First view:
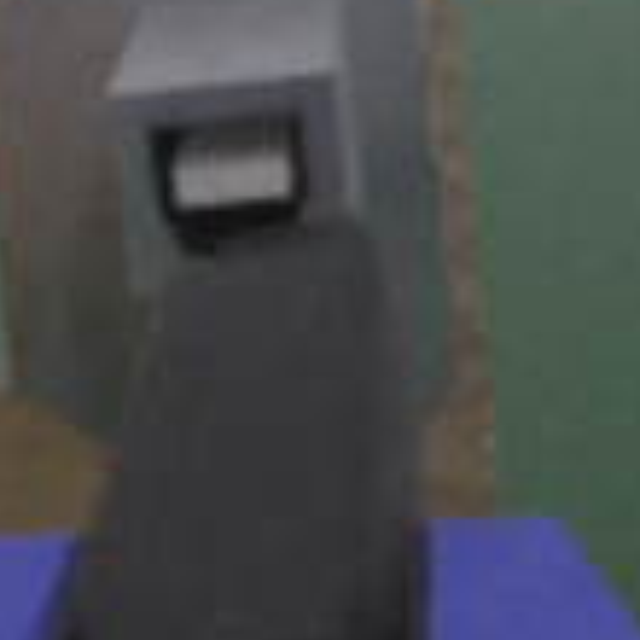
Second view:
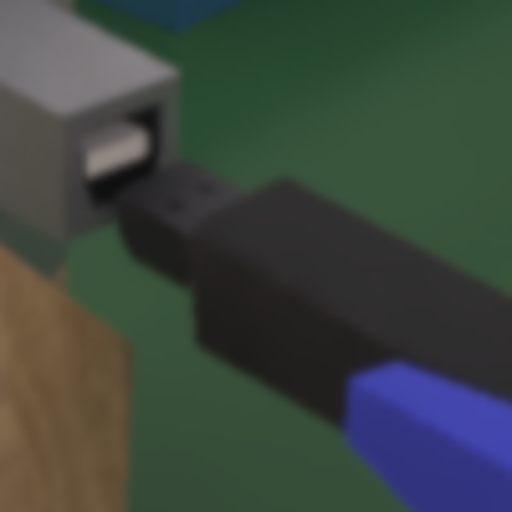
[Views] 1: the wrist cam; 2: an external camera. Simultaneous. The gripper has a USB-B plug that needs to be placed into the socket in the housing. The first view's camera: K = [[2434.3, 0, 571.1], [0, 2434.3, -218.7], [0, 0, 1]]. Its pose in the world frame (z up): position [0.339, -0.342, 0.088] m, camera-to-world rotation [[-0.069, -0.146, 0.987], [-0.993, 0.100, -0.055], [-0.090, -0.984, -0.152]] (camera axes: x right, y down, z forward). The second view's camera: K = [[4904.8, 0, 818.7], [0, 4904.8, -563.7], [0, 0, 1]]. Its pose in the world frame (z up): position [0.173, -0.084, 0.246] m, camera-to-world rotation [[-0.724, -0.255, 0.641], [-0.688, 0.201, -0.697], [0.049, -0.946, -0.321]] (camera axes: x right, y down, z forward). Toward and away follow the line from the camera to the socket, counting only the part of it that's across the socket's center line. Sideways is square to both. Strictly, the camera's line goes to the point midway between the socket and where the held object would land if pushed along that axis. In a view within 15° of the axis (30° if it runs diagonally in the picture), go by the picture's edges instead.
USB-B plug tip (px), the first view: (300, 283)
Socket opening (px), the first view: (231, 186)
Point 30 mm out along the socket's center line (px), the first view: (186, 390)
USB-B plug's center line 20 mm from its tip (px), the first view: (283, 423)
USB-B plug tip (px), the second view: (152, 210)
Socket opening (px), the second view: (122, 157)
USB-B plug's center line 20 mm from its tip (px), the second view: (300, 293)
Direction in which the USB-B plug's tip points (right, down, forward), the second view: [-0.72, -0.26, 0.64]
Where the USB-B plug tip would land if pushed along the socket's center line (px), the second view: (151, 210)
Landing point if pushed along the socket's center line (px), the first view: (300, 283)

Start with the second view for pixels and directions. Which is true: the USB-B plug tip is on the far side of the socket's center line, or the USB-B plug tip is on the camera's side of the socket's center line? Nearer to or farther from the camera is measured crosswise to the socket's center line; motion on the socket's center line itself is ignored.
Far side

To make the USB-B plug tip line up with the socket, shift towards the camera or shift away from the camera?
Towards

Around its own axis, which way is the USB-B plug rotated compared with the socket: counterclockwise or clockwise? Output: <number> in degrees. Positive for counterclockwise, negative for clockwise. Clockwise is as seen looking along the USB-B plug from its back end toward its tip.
6

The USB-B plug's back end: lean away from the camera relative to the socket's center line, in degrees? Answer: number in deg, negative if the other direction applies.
0
